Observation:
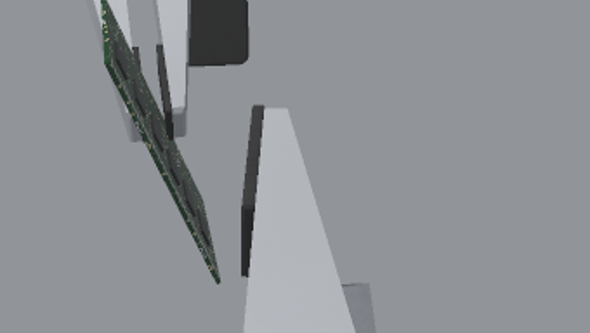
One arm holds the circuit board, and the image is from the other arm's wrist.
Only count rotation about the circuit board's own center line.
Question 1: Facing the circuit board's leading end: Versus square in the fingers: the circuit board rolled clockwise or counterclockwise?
Counterclockwise
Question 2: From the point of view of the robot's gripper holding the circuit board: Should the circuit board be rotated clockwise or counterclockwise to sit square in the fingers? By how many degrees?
Counterclockwise, 18 deg
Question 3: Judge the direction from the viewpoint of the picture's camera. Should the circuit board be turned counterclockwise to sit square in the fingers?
No
